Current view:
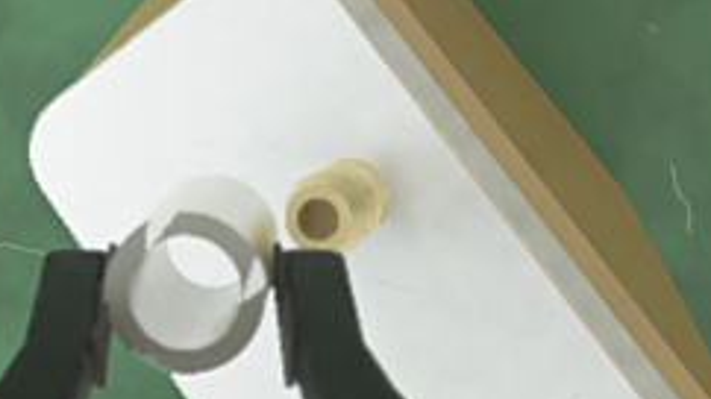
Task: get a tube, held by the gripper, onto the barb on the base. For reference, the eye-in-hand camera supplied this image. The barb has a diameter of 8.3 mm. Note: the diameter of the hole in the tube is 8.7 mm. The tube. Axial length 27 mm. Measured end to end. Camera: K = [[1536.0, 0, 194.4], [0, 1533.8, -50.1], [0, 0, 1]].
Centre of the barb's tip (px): x=318, y=219
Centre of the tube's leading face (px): x=213, y=240
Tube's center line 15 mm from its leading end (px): x=198, y=267
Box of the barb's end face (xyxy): [284, 185, 352, 254]
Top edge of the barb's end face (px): x=318, y=185
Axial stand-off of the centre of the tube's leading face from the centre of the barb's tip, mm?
Unclear from nearly end-on: about 0 to 14 mm. A side view would settle it.
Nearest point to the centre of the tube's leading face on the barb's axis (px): x=315, y=221
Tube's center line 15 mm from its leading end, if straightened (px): x=168, y=265
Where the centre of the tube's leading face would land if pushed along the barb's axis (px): x=216, y=238
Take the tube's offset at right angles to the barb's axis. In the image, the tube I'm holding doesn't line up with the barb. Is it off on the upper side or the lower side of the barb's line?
lower
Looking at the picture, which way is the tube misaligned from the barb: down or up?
Down
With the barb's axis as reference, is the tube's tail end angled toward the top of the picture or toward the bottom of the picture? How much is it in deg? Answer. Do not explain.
0°
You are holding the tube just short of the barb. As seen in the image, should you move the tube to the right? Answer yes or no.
Yes
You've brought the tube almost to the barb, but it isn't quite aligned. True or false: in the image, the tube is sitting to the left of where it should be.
True
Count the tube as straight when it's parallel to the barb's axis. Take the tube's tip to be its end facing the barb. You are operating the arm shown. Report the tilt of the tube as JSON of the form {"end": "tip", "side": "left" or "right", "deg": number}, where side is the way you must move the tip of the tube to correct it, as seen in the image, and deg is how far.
{"end": "tip", "side": "right", "deg": 10}
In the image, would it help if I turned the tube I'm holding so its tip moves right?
Yes
